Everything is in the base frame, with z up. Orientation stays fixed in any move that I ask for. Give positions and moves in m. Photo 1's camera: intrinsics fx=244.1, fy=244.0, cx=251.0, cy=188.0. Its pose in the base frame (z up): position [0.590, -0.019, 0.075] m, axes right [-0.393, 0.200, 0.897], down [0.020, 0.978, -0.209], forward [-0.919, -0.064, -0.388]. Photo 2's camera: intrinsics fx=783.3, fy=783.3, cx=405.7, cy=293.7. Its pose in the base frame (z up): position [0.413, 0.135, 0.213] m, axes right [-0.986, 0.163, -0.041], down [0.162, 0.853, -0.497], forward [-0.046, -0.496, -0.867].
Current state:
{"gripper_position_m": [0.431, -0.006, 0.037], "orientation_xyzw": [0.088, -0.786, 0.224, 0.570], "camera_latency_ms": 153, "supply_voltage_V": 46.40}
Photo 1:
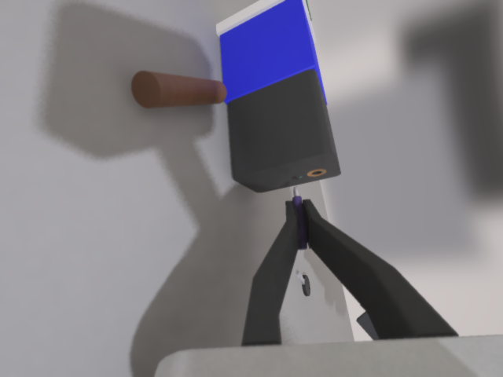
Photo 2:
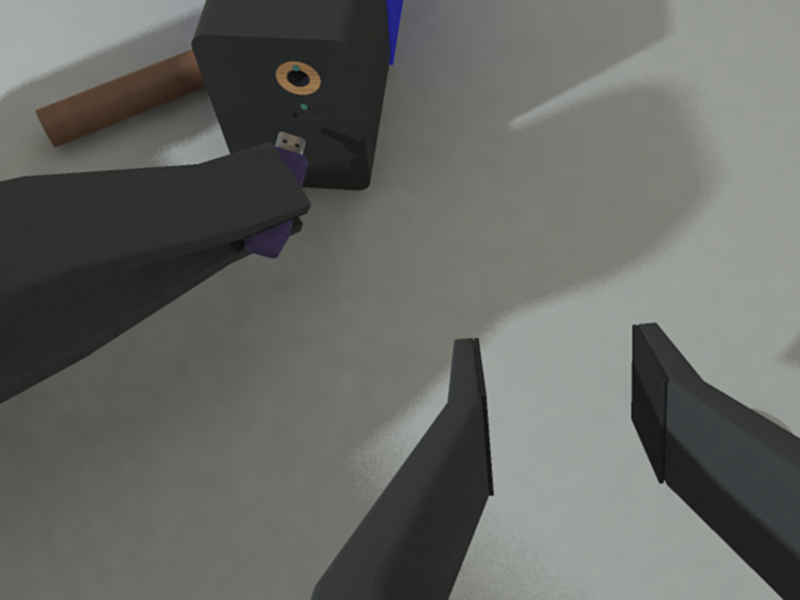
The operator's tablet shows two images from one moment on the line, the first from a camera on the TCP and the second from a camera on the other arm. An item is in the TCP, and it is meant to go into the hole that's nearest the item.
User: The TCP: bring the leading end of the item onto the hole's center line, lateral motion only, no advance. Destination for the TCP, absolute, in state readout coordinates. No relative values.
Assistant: [0.428, -0.005, 0.037]

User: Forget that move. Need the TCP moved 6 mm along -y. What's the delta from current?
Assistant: [0.000, -0.006, 0.000]
